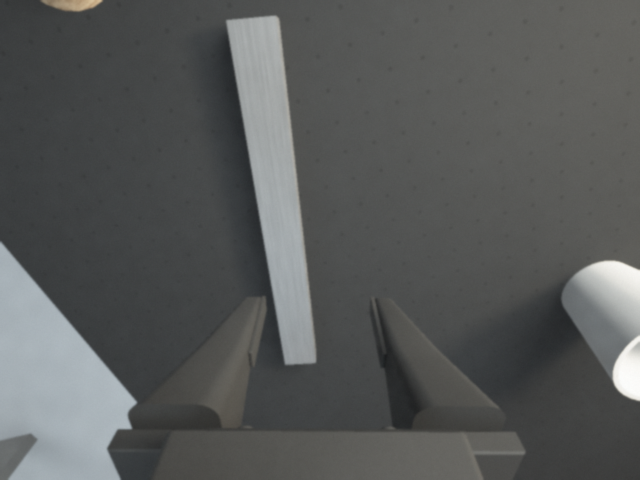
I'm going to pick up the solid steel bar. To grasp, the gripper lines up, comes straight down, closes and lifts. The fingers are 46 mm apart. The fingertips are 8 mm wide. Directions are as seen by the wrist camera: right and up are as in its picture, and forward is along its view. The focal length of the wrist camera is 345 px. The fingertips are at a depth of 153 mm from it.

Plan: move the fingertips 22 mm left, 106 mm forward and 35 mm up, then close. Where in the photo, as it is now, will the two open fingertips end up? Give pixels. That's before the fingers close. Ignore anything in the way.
(259, 229) and (320, 230)

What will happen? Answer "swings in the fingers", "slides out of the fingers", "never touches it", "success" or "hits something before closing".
success

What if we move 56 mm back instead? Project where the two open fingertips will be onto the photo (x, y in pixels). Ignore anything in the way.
(235, 338) and (398, 340)

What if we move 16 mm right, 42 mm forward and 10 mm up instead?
(305, 270) and (387, 271)

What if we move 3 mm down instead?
(266, 309) and (369, 310)

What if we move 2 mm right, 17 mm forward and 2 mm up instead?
(276, 292) and (369, 292)

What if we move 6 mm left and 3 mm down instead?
(252, 308) and (356, 309)

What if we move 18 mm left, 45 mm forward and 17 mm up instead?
(247, 258) and (327, 258)

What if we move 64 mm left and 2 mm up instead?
(122, 298) and (225, 299)
